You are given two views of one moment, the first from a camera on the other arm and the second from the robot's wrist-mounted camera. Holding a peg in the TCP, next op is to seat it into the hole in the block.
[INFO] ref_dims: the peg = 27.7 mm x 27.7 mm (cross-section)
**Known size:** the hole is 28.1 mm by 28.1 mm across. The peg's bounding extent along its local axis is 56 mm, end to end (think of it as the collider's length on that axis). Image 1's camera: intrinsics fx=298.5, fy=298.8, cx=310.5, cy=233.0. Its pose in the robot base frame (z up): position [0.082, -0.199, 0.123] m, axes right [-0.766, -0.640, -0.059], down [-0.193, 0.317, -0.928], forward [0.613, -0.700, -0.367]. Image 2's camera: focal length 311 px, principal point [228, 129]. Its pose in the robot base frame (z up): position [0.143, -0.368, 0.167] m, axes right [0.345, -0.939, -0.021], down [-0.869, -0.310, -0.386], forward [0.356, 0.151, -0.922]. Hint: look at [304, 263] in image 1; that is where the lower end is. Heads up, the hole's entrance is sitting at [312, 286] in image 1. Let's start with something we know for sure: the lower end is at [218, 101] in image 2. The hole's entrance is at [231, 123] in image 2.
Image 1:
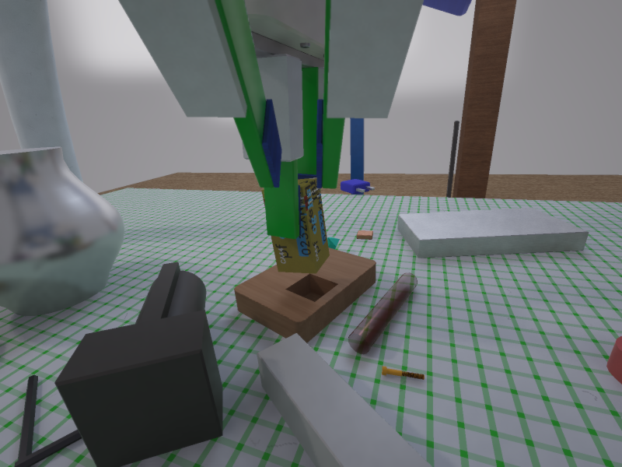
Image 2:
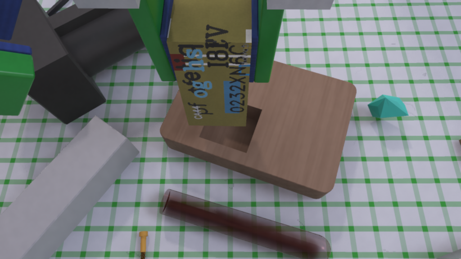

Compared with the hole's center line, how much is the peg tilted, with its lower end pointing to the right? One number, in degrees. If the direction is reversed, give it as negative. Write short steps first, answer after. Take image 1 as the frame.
Lower end at [304, 263]
20 mm back along its center line: [300, 236]
If it were straight, that would be at [302, 236]
The difference has a component of 2.6 px to the left
At about 1.48 px/mm, that's 2.6 / 1.48 = 1.8 mm
Its top leans asin(1.8 / 20) = 5° that way, so its lower end points to the right
Final answer: 5
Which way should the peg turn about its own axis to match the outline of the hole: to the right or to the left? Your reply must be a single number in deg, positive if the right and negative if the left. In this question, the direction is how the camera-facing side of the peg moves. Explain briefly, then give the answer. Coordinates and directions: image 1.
Across its lower end, its midline runs from [287, 262] to [323, 264]
Matched to the hole, that would run from [290, 260] to [320, 266]
So it's rolled about 18° to the right
Final answer: -18
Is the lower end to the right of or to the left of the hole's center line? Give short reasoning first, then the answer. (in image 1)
Lower end at [304, 263], hole at [312, 286]
Gap along the axis ≈ 22.1 mm
Pushed straight in, it lands at [306, 290]
Its miss has a component of 5.6 px to the left
Scale that way ≈ 1.36 px/mm
Offset = 5.6 / 1.36 = 4.1 mm
Final answer: Left
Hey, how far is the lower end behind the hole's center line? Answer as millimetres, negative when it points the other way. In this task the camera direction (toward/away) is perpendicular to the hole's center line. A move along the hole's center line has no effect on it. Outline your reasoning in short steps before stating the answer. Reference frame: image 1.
Image 1: lower end at [304, 263], hole at [312, 286]
Image 2: lower end at [218, 101], hole at [231, 123]
Let g be the gap along the axis, d the offset away from image 1's camera, and s the offset to the right in image 1
s ≈ -4.1 mm
In image 1 it looks 16.3 mm out along the axis: 0.85 g + 0.52 d + 0.01 s = 16.3
In image 2 it looks -6.0 mm across the axis (right is positive): 0.94 d + 0.35 s = -6.0
Solving: g = 22.2 mm, d = -4.9 mm
Final answer: -4.9
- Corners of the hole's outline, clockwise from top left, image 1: [285, 289], [309, 273], [338, 284], [314, 302]
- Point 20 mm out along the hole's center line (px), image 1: [310, 262]
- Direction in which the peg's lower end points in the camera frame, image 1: [0.15, 0.93, 0.33]
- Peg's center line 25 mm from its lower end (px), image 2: [216, 70]
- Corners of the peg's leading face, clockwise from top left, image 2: [193, 79], [246, 80], [245, 126], [188, 125]
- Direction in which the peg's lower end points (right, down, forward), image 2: [0.02, 0.47, 0.88]
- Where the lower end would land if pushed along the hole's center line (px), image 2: [220, 119]
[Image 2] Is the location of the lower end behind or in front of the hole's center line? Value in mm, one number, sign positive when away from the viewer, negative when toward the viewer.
2.4
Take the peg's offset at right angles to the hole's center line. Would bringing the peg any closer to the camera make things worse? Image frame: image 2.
No
